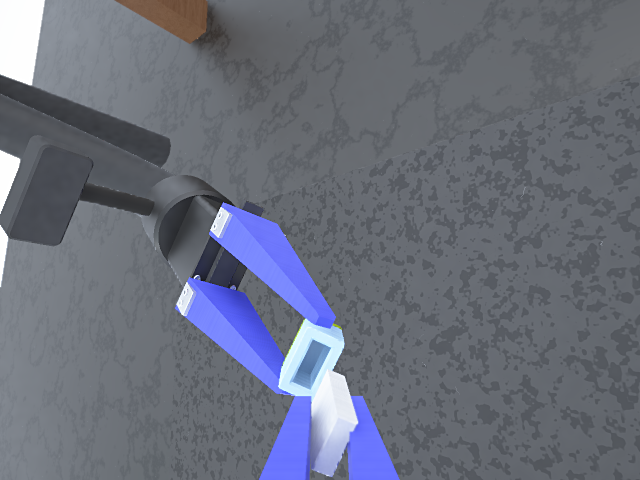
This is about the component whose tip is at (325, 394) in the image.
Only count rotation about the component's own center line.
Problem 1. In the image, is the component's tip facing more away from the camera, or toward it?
away
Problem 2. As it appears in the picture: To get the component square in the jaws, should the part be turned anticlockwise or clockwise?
anticlockwise
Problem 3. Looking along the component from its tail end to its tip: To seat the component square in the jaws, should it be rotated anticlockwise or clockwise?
anticlockwise
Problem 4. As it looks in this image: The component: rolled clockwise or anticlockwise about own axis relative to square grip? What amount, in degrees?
25 deg clockwise
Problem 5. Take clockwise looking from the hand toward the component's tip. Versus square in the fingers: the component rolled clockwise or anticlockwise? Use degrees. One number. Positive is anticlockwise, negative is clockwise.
-25
